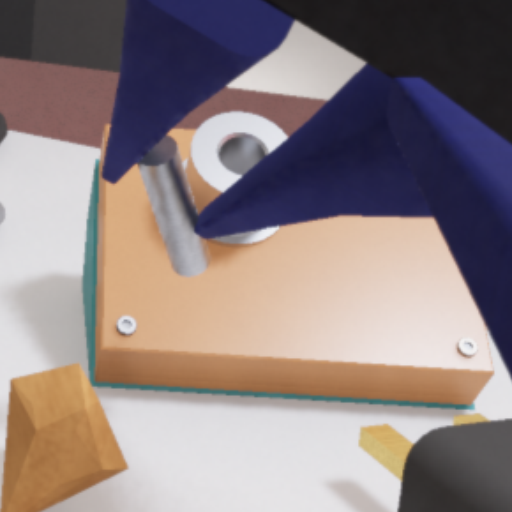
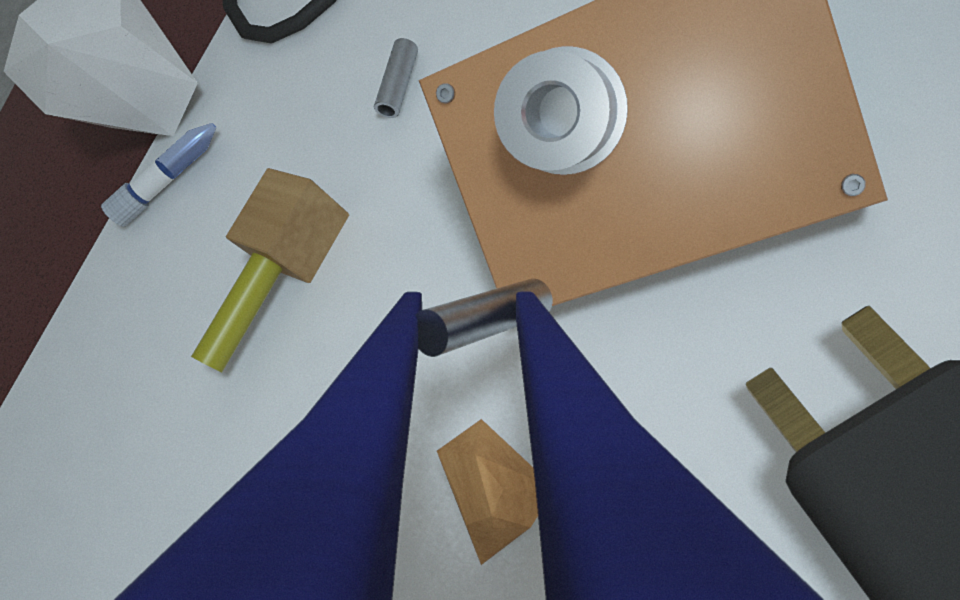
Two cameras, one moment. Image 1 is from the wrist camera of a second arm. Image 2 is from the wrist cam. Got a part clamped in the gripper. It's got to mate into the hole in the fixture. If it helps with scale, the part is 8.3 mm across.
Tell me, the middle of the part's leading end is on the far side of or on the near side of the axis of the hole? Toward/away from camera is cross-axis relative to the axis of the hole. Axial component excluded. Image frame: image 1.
near side
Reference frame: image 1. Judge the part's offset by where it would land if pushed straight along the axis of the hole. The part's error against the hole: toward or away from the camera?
Toward
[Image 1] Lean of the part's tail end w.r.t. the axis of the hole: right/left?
left
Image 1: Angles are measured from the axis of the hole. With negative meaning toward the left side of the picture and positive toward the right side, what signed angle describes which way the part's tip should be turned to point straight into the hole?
-21°
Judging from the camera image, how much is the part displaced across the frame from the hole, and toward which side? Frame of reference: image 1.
4.4 mm toward the left
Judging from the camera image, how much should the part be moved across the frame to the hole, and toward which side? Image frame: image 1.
4.4 mm toward the right
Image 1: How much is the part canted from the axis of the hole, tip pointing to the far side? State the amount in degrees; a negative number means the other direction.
-3
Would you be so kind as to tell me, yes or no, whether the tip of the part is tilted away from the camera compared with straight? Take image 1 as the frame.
No
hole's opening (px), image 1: (243, 153)
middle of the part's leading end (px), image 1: (190, 260)
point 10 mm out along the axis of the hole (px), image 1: (251, 127)
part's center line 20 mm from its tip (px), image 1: (170, 196)
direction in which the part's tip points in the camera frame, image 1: [0.27, 0.71, 0.66]
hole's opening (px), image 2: (550, 111)
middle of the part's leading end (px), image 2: (535, 298)
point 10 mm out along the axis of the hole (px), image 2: (540, 111)
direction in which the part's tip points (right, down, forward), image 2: [0.61, -0.18, 0.77]
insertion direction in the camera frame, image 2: [0.28, -0.23, 0.93]
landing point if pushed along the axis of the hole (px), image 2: (543, 289)
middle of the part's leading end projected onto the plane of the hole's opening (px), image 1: (184, 282)
